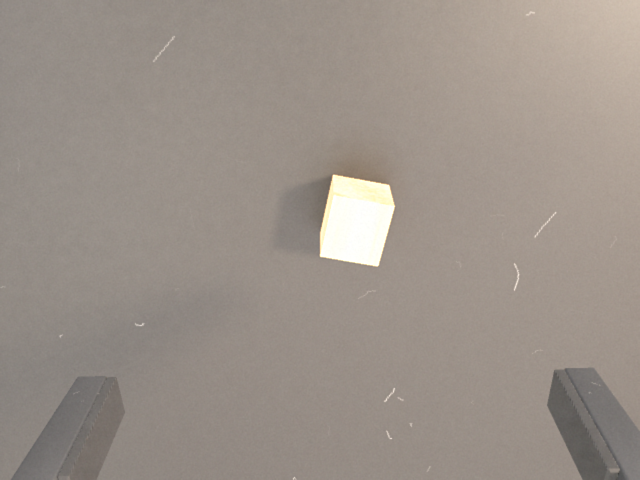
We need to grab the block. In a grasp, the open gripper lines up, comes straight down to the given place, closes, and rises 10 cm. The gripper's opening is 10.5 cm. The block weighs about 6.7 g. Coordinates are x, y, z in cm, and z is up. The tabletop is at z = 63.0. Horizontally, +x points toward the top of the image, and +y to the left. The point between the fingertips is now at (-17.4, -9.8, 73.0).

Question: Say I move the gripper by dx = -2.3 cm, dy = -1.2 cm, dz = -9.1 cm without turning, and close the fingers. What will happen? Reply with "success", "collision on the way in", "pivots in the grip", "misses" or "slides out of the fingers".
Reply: misses

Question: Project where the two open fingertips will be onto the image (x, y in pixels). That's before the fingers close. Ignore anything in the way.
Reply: (231, 281) and (491, 276)

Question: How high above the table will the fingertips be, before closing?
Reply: 0.9 cm

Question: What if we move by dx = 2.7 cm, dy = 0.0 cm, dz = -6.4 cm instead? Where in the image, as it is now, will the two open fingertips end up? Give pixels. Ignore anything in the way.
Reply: (170, 193) and (495, 185)

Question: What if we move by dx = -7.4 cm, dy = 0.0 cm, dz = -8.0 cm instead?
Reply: (207, 395) and (452, 391)

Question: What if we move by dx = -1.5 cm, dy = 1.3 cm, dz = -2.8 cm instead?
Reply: (113, 367) and (463, 361)

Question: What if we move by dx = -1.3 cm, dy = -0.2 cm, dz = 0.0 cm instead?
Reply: (136, 432) and (547, 425)

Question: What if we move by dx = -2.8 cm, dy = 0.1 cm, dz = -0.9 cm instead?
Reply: (143, 446) and (515, 440)
